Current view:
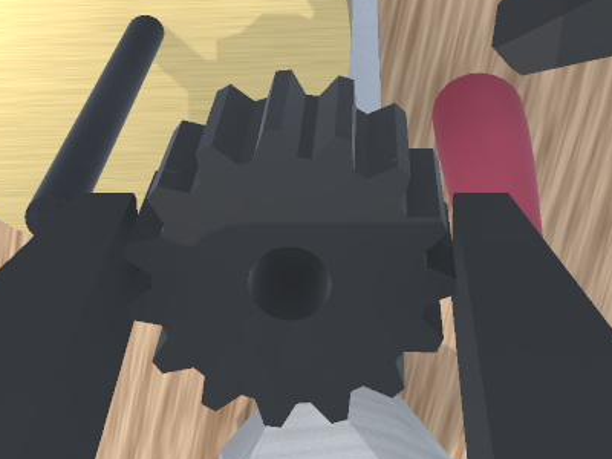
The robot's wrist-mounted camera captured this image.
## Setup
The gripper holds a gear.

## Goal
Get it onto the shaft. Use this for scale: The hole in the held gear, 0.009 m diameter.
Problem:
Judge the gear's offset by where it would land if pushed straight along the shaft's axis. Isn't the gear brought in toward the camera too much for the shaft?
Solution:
Yes
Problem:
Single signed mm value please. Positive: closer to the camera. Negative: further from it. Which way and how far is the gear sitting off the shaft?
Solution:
16.2
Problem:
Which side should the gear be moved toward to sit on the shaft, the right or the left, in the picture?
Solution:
left
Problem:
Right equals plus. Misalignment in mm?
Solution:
29.3 mm
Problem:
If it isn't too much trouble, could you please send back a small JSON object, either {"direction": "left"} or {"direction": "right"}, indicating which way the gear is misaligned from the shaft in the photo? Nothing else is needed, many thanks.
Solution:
{"direction": "right"}
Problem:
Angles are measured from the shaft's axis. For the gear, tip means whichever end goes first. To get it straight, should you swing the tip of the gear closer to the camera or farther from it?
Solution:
closer
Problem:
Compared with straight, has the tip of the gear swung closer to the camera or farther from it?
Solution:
farther
